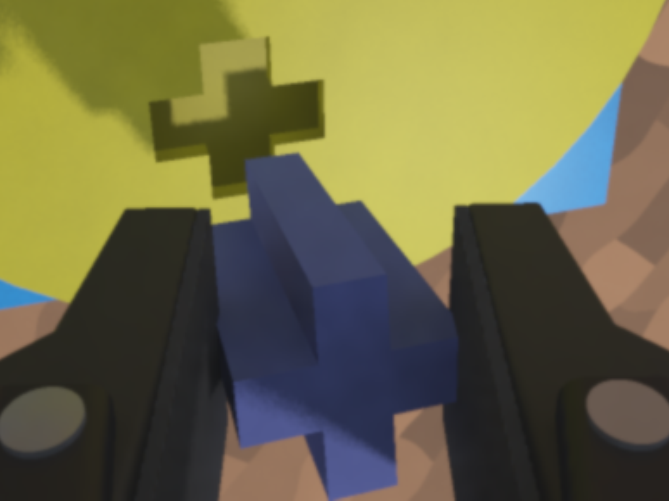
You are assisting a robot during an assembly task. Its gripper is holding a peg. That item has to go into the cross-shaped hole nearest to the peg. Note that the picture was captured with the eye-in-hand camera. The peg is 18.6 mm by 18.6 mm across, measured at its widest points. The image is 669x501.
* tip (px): [278, 238]
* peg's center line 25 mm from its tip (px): [341, 361]
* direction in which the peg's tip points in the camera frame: [-0.25, -0.24, 0.94]
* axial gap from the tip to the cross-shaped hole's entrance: 0.0184 m
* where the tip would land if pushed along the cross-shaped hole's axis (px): [246, 155]

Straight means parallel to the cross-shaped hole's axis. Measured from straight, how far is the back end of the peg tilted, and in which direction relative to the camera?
10.4°, toward the camera

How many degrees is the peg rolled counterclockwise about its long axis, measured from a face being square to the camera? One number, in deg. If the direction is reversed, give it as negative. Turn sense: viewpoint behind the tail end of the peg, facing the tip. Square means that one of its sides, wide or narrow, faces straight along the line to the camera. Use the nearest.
-20.3

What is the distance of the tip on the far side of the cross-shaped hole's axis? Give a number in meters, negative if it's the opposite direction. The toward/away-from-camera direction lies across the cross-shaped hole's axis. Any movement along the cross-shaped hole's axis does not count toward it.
0.0049
